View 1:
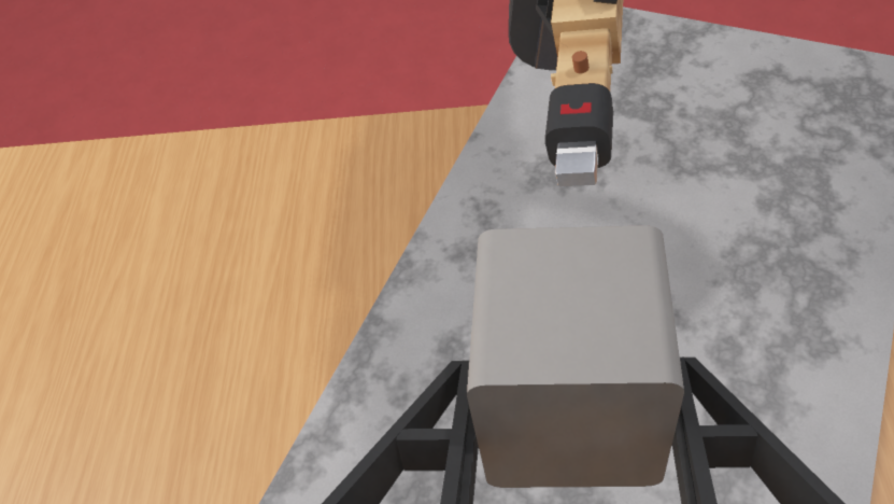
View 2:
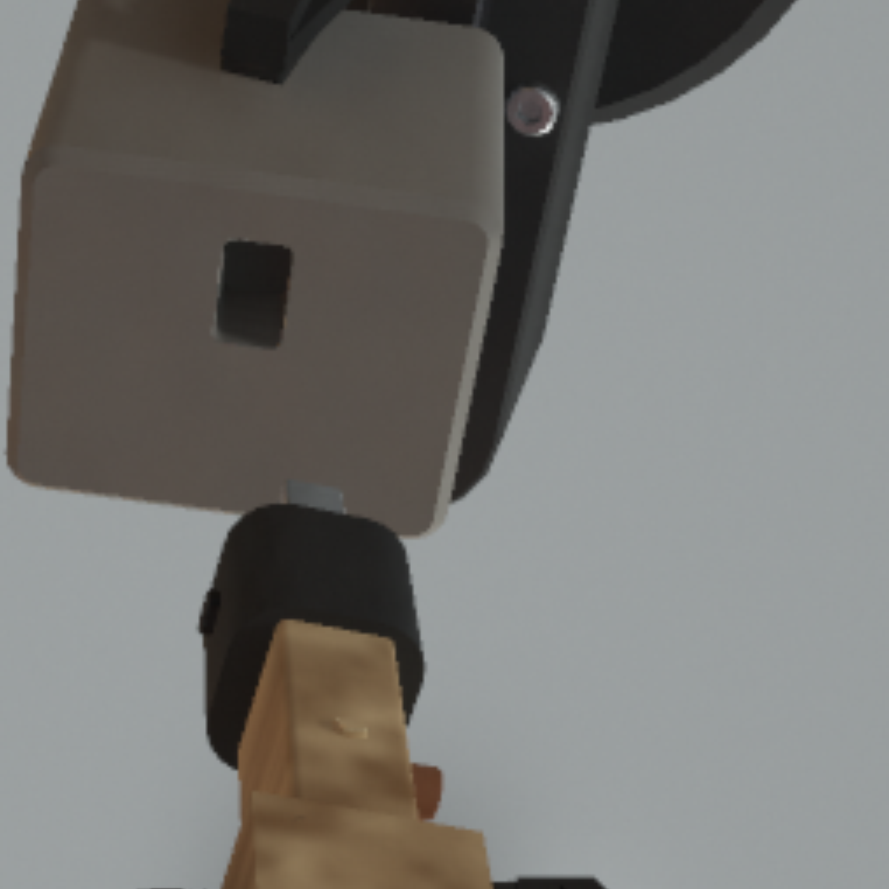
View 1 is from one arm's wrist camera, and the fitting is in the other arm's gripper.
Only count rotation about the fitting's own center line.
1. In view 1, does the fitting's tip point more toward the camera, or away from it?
Toward
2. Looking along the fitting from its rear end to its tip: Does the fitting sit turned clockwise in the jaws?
Yes
